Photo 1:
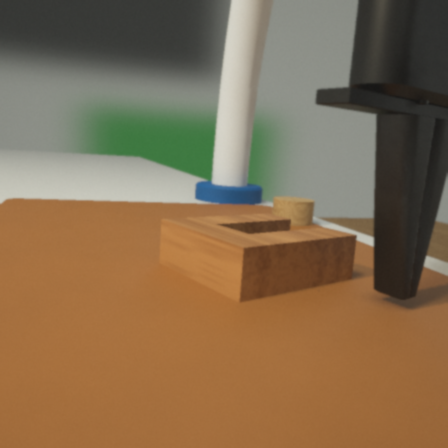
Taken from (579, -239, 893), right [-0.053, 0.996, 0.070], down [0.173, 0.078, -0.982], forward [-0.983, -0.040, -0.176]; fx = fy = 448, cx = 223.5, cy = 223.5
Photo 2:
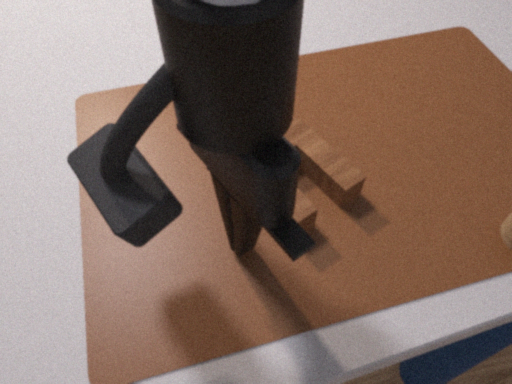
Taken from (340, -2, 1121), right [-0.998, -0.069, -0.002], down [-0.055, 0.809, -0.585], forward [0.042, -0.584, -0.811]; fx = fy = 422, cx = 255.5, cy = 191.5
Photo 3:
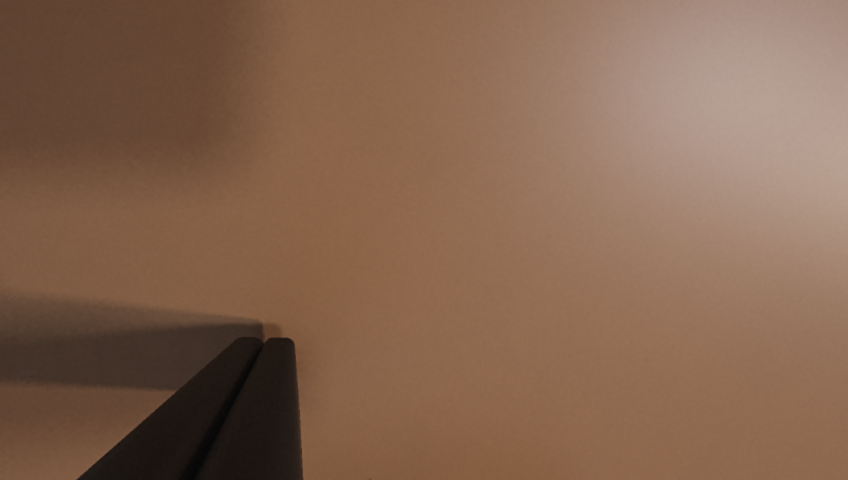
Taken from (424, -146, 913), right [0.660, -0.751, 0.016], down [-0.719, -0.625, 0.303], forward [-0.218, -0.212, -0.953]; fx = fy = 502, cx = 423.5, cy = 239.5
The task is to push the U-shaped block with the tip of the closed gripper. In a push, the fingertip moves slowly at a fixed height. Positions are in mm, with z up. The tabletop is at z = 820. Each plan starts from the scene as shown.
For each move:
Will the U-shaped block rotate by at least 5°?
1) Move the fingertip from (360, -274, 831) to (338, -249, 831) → No
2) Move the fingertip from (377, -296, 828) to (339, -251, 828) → No
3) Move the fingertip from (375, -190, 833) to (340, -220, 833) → No
